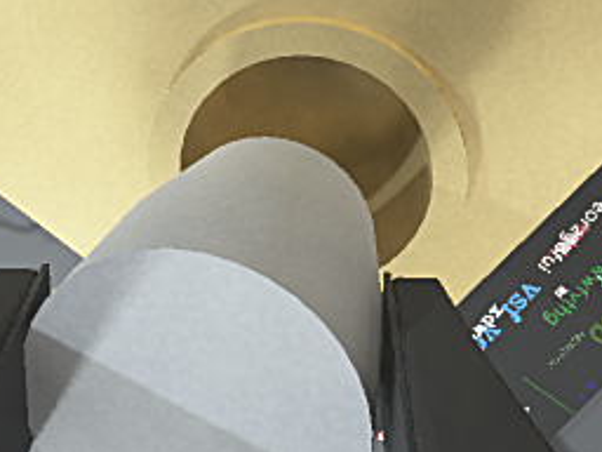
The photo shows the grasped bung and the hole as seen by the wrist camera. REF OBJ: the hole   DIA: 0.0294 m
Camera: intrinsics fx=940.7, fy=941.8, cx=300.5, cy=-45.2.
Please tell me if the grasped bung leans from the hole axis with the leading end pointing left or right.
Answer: Right
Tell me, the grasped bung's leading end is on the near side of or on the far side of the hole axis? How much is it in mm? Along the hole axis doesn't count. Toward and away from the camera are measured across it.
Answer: Far side, 5.1 mm
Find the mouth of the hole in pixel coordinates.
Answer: [304, 175]
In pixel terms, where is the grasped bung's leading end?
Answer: [273, 231]
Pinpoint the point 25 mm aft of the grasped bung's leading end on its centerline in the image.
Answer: [205, 379]
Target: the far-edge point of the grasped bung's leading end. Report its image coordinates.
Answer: [257, 316]
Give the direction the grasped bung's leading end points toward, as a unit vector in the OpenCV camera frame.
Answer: [0.21, -0.24, 0.95]
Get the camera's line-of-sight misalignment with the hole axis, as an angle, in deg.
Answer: 28°
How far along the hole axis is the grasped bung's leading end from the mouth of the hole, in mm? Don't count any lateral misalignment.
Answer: 4.6 mm
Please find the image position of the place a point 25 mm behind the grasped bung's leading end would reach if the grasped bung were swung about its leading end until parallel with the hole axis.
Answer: [239, 384]
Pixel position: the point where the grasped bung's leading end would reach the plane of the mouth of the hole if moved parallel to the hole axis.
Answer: [278, 210]
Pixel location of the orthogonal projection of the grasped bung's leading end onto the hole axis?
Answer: [301, 195]
